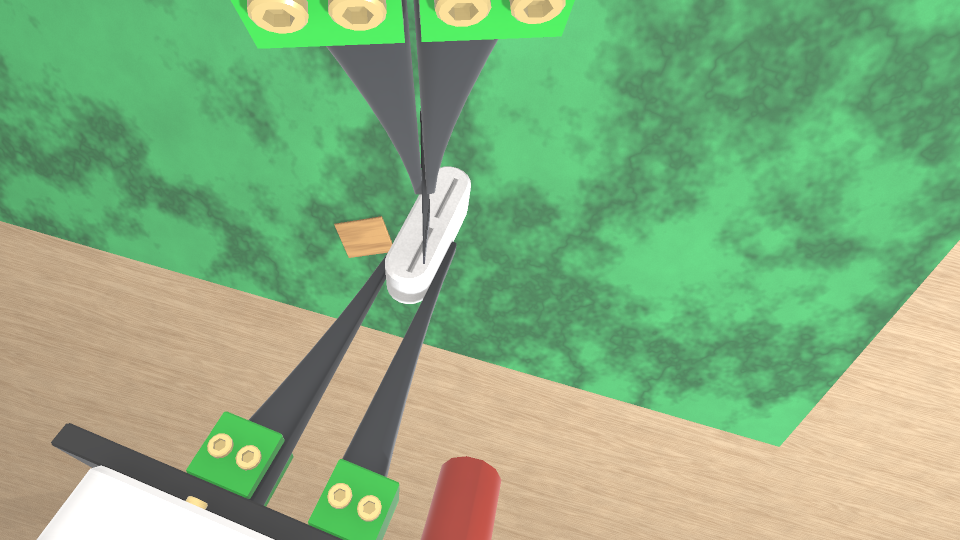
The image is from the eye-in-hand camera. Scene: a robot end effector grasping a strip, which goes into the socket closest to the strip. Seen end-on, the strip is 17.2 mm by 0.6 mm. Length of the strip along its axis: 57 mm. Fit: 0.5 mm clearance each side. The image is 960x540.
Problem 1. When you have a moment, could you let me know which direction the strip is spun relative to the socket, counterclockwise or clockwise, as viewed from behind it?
Counterclockwise
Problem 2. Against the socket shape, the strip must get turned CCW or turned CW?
CW
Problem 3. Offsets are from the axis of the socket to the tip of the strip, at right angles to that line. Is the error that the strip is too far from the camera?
No
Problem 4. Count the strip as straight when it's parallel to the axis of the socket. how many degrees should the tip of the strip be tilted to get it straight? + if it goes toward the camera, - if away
-6°
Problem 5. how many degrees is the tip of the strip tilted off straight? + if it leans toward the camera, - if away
+6°
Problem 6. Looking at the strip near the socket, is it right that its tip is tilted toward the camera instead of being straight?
Yes
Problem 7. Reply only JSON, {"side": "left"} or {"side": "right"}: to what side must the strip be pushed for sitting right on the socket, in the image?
{"side": "left"}
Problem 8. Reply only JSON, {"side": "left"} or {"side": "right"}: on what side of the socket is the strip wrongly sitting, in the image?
{"side": "right"}
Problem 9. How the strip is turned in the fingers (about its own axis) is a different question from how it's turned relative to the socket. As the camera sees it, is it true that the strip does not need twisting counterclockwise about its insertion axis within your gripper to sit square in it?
No
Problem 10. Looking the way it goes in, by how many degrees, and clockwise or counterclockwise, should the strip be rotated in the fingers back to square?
It should be rotated 9° counterclockwise back to square.
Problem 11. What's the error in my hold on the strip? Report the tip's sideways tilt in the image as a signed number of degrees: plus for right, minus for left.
2°
